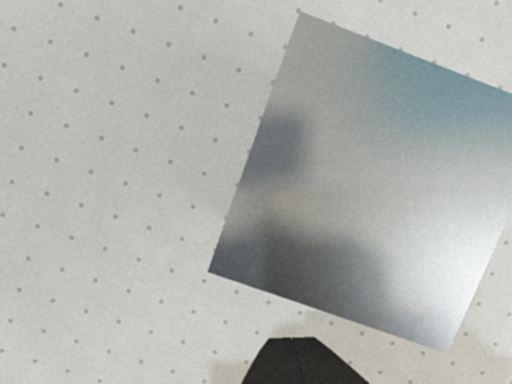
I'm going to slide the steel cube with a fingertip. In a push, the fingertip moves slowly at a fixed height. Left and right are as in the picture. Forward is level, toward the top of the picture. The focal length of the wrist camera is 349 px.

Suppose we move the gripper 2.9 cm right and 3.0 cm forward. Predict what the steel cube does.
It slides, and turns counterclockwise by about 30° (seen from above).

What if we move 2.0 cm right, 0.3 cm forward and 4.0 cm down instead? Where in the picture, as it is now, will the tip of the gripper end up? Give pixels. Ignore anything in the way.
(332, 291)
